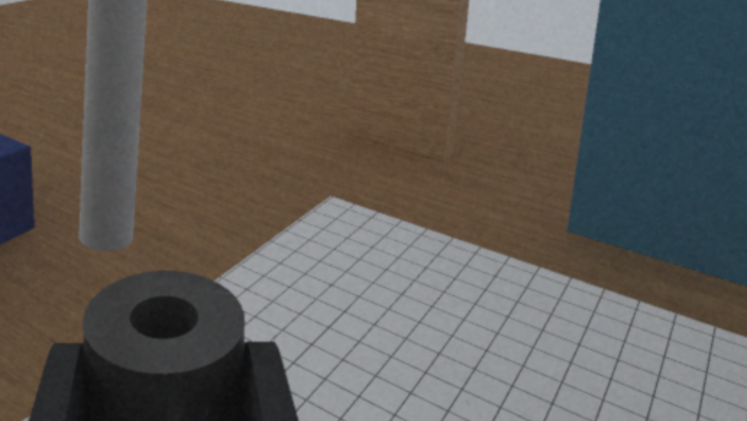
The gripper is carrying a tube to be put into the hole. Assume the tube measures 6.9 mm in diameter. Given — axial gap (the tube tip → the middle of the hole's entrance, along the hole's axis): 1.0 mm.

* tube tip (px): (106, 236)
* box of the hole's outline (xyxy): [129, 295, 198, 339]
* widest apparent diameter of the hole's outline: 68 px
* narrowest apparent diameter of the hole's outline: 43 px
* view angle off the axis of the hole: 54 degrees
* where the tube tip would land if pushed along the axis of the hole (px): (106, 243)
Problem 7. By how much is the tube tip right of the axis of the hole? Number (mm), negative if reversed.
-6.8
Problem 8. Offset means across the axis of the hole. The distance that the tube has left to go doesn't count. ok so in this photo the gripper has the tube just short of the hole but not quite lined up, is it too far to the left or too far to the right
too far to the left
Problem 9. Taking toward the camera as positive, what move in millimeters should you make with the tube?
15.6 mm
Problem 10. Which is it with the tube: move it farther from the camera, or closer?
Move it closer to the camera, 15.6 mm.
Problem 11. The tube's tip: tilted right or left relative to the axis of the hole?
left
